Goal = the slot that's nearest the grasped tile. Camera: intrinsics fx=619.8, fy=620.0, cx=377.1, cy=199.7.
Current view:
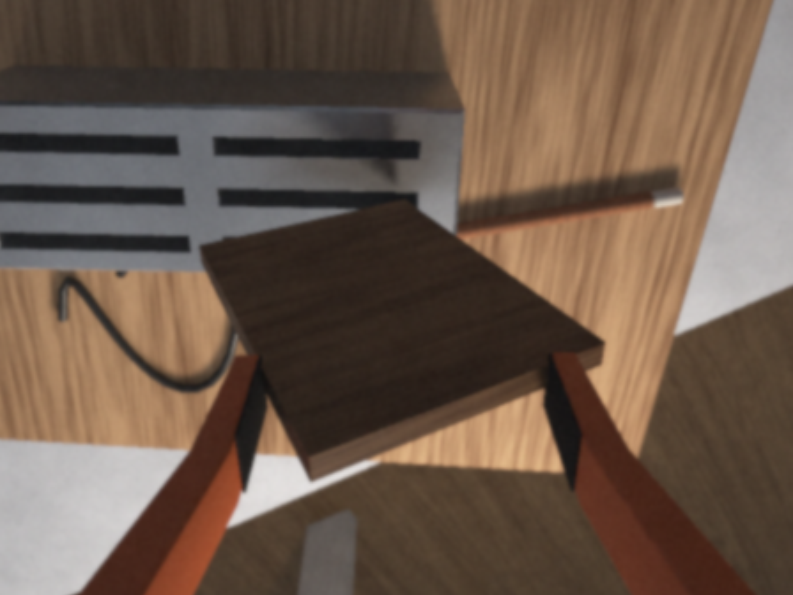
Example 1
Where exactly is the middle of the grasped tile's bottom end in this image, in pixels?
x=309, y=229
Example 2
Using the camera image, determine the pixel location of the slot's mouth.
x=317, y=199
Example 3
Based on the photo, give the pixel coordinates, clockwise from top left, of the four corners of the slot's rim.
x=217, y=188, x=418, y=192, x=417, y=210, x=218, y=206
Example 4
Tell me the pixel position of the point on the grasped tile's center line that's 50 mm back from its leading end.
x=381, y=306
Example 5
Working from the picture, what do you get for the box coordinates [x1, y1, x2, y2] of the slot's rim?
[217, 188, 418, 210]
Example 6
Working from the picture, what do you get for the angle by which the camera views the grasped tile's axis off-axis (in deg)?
32 deg
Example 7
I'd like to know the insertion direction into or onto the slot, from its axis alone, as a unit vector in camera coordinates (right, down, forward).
[0.02, -0.39, 0.92]
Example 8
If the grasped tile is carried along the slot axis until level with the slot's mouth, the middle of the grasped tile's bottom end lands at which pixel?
x=316, y=203
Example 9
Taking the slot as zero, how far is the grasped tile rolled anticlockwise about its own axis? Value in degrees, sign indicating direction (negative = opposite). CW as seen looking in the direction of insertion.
2
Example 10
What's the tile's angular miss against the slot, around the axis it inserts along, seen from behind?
2 degrees counterclockwise
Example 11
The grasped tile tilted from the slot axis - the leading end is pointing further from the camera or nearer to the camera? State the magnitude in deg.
further, 9 deg
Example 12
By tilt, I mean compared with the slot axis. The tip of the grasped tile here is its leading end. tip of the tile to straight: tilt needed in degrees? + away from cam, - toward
-9°
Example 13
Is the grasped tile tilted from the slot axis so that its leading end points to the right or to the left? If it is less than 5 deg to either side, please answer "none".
left
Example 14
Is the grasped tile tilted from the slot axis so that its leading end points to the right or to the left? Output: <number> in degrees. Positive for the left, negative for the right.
26
